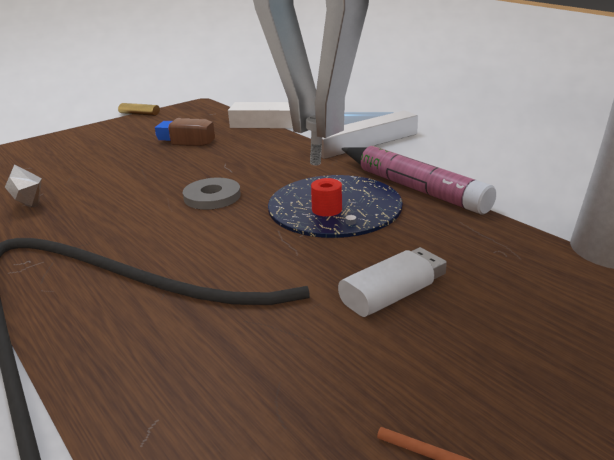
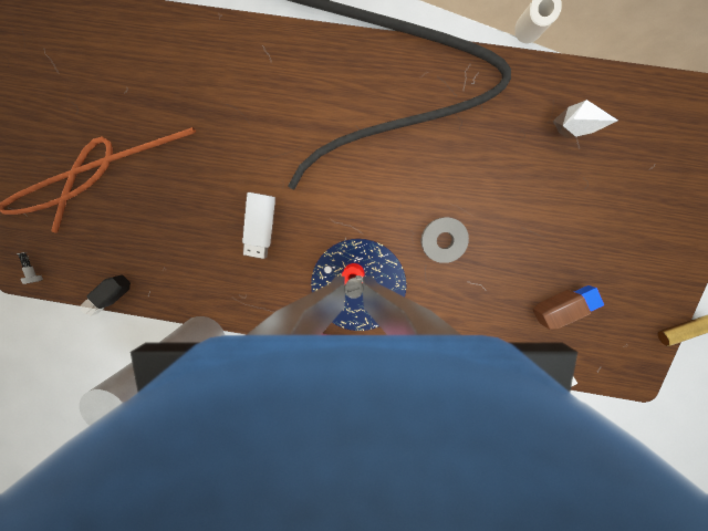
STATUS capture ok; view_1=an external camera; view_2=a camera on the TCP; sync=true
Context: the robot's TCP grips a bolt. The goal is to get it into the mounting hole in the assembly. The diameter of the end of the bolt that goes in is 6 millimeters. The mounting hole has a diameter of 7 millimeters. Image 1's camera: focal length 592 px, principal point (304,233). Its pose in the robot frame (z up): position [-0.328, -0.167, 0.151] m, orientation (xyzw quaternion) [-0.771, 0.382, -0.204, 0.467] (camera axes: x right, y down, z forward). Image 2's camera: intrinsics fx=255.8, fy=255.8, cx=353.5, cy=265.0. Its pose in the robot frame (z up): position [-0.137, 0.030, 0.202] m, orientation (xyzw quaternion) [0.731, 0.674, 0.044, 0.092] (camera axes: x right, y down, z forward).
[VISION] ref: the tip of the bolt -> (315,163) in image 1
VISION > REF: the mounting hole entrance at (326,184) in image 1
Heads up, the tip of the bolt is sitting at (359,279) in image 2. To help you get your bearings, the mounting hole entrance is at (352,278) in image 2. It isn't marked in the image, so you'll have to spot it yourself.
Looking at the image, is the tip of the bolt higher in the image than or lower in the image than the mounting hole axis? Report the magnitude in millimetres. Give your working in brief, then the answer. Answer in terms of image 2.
Tip at (359,279), mounting hole at (352,278)
Gap along the axis ≈ 11.8 mm
Pushed straight in, it lands at (359,275)
Its miss has a component of 3.3 px toward the top of the picture
Scale that way ≈ 1.32 px/mm
Offset = 3.3 / 1.32 = 2.5 mm
Answer: higher, 2.5 mm
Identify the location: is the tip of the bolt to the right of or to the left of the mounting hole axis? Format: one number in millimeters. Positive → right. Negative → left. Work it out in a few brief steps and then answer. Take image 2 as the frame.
Tip at (359,279), mounting hole at (352,278)
Gap along the axis ≈ 11.8 mm
Pushed straight in, it lands at (359,275)
Its miss has a component of 7.1 px right
Scale that way ≈ 1.35 px/mm
Offset = 7.1 / 1.35 = 5.3 mm
Answer: 5.3
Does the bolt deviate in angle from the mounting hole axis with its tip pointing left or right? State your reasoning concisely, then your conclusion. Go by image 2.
Tip at (359,279)
20 mm back along its center line: (354,287)
If it were straight, that would be at (357,287)
The difference has a component of 3.2 px left
At about 1.62 px/mm, that's 3.2 / 1.62 = 2.0 mm
Its rear end leans asin(2.0 / 20) = 6° that way, so its tip points right
Answer: right
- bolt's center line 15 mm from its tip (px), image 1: (316,137)
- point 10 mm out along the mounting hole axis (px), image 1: (325,167)
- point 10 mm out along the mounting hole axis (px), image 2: (351,282)
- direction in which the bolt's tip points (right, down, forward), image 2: [0.16, -0.19, 0.97]
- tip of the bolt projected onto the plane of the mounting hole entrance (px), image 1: (316,183)
